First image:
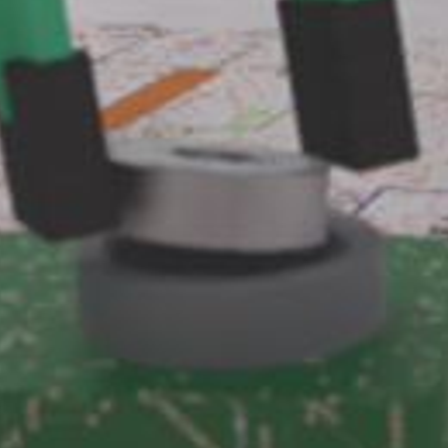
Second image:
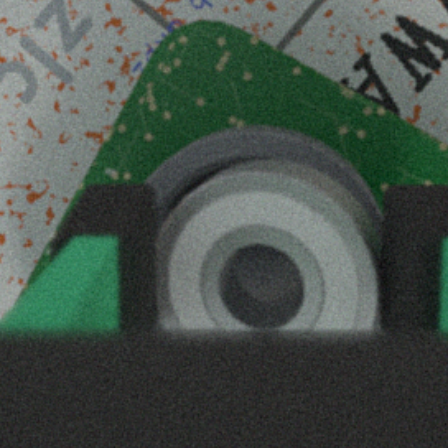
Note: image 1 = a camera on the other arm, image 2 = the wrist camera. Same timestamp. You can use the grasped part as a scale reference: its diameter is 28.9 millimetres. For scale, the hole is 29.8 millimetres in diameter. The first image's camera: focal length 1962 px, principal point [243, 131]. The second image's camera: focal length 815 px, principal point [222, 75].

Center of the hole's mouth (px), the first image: [228, 240]
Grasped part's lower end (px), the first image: [207, 226]
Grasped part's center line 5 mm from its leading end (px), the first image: [211, 186]
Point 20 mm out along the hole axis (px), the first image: [222, 82]
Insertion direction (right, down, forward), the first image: [0.04, 0.97, 0.22]
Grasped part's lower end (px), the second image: [274, 265]
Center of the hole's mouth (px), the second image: [253, 270]
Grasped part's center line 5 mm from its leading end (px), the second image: [267, 277]
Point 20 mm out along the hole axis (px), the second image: [240, 315]
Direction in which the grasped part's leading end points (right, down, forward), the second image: [0.25, -0.08, 0.96]
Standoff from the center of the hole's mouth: 2.5 mm
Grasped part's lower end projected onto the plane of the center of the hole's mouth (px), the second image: [275, 260]
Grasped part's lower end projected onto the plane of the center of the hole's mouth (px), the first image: [208, 246]

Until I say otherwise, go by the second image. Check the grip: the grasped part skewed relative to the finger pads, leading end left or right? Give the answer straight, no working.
Right

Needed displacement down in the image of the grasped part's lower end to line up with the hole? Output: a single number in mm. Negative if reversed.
1.5

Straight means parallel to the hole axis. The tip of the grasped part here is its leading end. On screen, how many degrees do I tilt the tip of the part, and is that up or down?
3°, down
